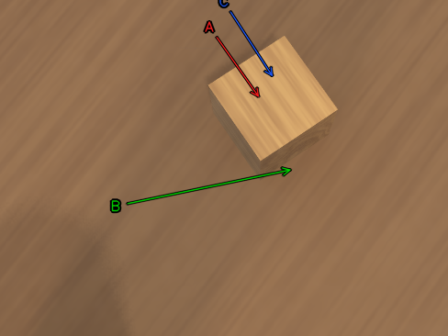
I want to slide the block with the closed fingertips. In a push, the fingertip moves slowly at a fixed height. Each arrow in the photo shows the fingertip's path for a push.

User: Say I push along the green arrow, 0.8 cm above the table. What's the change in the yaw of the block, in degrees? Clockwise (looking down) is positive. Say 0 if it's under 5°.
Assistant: -40
